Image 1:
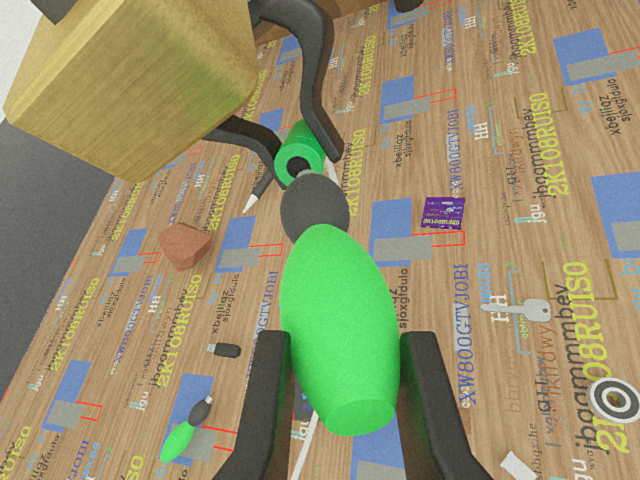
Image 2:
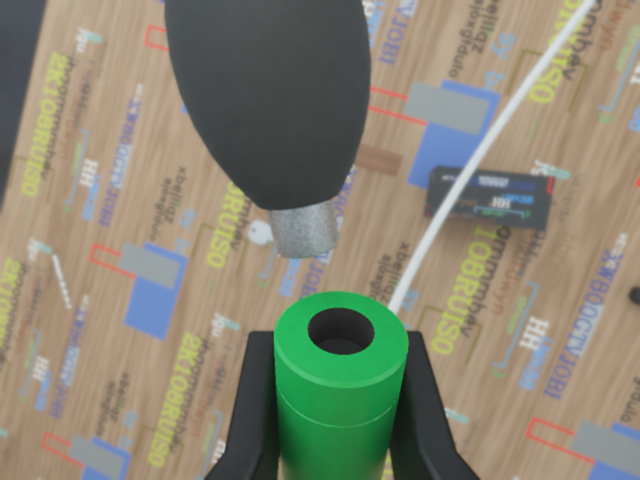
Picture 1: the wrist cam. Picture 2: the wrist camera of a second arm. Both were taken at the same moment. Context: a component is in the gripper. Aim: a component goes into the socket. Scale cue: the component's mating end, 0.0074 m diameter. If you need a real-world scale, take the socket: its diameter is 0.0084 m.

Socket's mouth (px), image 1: (298, 167)
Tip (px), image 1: (307, 180)
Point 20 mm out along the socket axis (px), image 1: (288, 196)
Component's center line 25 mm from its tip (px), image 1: (317, 225)
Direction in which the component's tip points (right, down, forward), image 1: [-0.13, -0.58, 0.80]
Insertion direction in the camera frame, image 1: [0.10, -0.58, 0.81]
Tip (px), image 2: (307, 245)
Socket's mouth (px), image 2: (340, 329)
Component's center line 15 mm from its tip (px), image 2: (281, 106)
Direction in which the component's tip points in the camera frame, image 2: [0.16, 0.92, 0.35]
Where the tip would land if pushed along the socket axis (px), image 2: (307, 318)
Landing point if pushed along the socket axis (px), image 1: (311, 165)

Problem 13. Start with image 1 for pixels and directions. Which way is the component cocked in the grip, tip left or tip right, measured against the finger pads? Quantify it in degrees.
8.6° left

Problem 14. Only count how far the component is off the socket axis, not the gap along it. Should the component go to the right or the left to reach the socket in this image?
The left

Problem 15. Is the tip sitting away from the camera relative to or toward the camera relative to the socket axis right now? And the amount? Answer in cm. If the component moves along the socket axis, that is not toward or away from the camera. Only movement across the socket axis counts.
0.23 cm toward

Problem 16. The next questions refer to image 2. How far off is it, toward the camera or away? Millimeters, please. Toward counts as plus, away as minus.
-1.6 mm

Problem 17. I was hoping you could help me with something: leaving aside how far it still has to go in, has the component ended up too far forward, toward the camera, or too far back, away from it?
back
